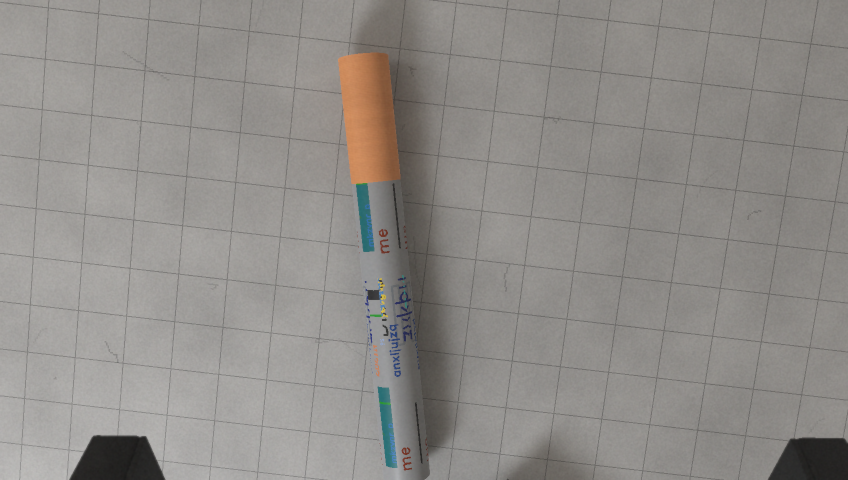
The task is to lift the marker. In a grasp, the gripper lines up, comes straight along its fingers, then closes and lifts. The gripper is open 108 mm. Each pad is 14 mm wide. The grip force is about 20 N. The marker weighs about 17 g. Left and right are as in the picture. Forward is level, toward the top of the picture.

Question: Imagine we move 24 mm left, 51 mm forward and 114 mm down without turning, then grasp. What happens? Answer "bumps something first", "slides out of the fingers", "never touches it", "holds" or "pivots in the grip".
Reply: holds
